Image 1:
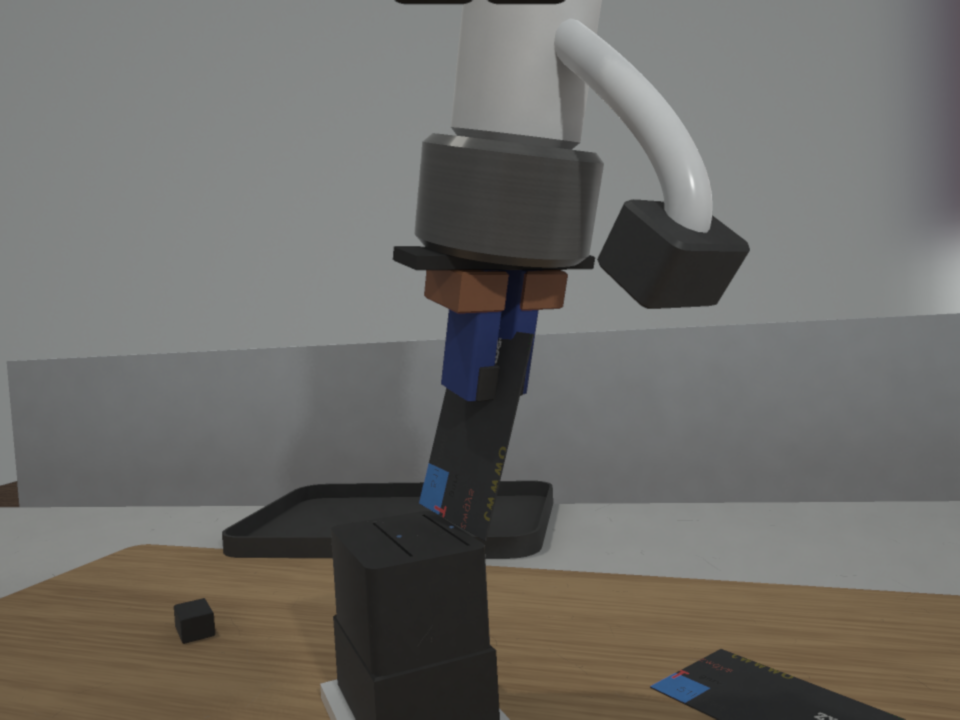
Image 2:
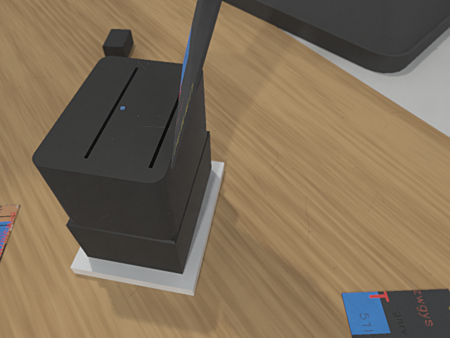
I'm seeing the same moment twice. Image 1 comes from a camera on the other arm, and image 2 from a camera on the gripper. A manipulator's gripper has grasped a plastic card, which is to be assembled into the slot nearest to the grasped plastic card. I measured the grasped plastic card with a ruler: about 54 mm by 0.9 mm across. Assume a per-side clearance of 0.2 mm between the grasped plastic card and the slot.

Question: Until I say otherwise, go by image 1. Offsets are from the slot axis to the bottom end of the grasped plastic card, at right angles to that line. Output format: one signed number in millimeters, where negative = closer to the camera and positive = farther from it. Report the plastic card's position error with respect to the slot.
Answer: 1.0
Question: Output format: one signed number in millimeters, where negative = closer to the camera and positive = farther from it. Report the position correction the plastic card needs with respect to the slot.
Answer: -1.0
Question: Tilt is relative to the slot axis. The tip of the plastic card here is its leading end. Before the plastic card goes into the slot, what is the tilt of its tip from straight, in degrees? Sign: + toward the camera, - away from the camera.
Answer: +3°
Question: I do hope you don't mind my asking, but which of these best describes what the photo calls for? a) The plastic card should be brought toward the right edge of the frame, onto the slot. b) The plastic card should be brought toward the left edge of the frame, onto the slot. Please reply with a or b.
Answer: b
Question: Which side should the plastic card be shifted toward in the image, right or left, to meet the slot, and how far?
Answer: Left, 2.8 mm
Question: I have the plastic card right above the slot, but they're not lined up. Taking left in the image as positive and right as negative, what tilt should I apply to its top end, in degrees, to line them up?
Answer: 16°
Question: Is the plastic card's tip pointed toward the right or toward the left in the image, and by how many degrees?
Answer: Toward the left, 16°
